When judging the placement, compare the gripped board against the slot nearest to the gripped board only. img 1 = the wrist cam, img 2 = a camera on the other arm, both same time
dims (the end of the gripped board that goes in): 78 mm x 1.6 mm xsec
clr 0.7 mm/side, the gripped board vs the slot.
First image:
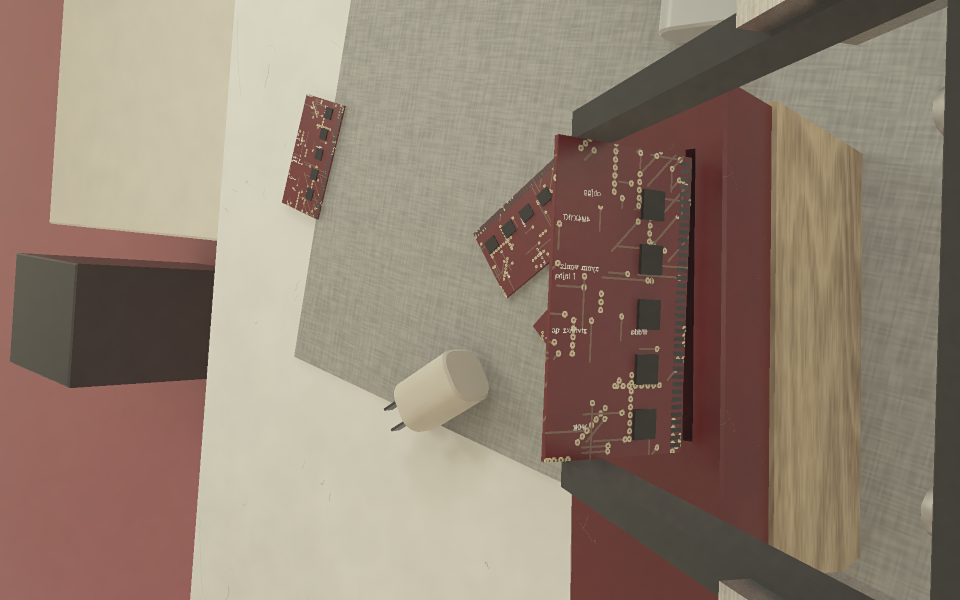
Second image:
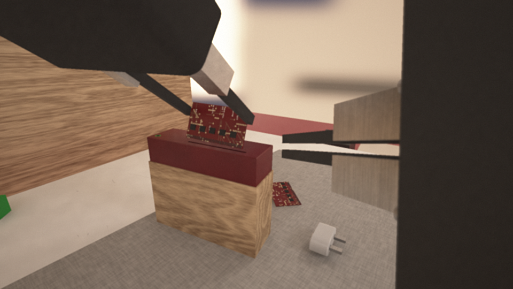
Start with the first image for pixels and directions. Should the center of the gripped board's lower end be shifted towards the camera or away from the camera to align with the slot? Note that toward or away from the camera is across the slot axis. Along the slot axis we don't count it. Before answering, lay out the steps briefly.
The first image: leading end at x=684, y=304, slot at x=689, y=294
The second image: leading end at x=212, y=142, slot at x=215, y=146
Let g be the gap along the axis, d the offset away from the first image's camera, and s the offset downward in the first image
s ≈ 2.8 mm
In the first image it looks 1.0 mm out along the axis: 0.42 g + 0.91 d - 0.01 s = 1.0
In the second image it looks 4.6 mm out along the axis: 0.94 g + 0.28 d + 0.2 s = 4.6
Solving: g = 4.6 mm, d = -1.0 mm
=> Away

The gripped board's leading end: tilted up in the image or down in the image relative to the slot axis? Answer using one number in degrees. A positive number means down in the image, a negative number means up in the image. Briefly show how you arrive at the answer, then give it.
Leading end at x=684, y=304
30 mm back along its center line: x=594, y=300
If it were straight, that would be at x=628, y=303
The difference has a component of 1.5 px up in the image
At about 4.15 px/mm, that's 1.5 / 4.15 = 0.4 mm
Its back end leans asin(0.4 / 30) = 1° that way, so its leading end points down in the image
=> 1

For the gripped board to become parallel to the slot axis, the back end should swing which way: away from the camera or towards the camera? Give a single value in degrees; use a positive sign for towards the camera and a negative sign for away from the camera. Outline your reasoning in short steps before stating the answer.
If it were straight, the gripped board would be seen about 25° from end-on
It's seen about 46° from end-on
Its back end leans 46 - 25 = 21° away from the camera, so its leading end points towards the camera
=> 21

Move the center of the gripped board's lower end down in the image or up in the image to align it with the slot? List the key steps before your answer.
Leading end at x=684, y=304, slot at x=689, y=294
Gap along the axis ≈ 4.7 mm
Pushed straight in, it lands at x=692, y=304
Its miss has a component of 10.2 px down in the image
Scale that way ≈ 3.69 px/mm
Offset = 10.2 / 3.69 = 2.8 mm
=> Up

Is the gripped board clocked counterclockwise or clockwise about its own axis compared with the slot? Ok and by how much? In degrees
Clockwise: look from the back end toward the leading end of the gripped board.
Clockwise, 1°

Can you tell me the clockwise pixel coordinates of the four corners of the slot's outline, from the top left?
x=685, y=151, x=695, y=150, x=692, y=439, x=682, y=438

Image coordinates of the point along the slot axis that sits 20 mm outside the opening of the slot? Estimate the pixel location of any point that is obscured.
x=654, y=292

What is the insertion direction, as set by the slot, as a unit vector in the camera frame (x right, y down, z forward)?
[0.64, 0.02, 0.77]

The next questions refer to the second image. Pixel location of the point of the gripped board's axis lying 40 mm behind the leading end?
x=219, y=108

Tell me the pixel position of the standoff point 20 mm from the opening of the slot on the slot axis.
x=214, y=130

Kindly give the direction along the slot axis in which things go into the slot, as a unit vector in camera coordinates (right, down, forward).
[-0.02, 0.94, 0.33]

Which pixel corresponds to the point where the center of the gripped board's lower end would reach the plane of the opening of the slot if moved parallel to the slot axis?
x=213, y=146

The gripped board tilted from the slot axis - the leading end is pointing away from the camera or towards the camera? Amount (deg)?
Towards, 16°

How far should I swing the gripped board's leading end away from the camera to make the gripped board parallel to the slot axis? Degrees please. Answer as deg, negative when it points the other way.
16
